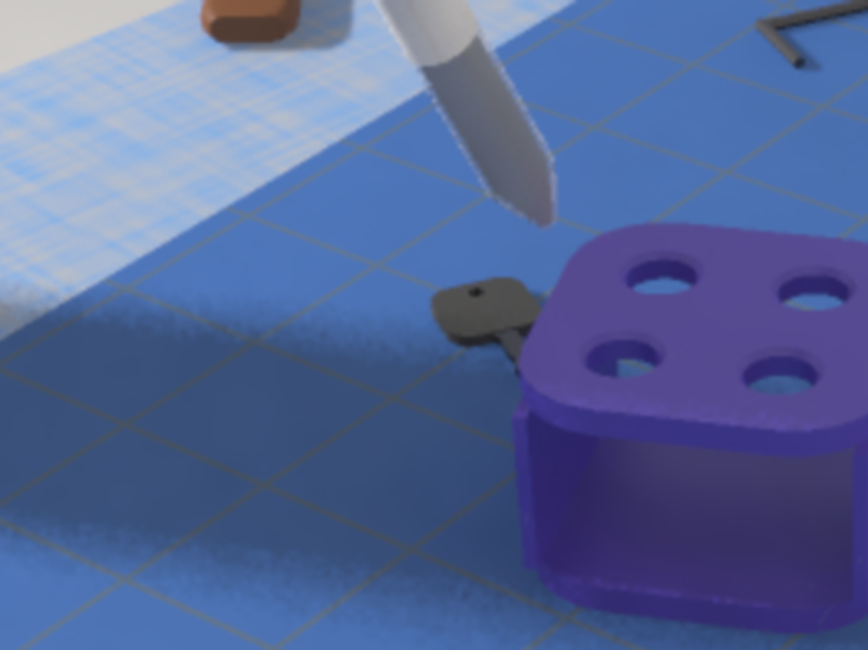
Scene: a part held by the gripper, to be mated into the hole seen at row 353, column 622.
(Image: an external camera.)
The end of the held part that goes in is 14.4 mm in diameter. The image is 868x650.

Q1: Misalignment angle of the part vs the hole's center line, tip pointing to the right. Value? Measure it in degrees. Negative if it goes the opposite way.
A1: 21
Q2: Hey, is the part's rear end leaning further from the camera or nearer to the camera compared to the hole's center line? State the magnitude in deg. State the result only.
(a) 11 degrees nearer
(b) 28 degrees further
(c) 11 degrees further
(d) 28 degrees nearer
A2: a
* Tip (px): (547, 223)
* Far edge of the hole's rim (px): (620, 333)
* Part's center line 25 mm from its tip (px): (494, 129)
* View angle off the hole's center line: 58 degrees
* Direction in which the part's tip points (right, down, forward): [0.35, 0.56, 0.75]
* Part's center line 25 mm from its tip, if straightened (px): (539, 106)
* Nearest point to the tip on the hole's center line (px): (614, 216)
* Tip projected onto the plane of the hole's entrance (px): (557, 360)
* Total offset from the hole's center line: 13.1 mm
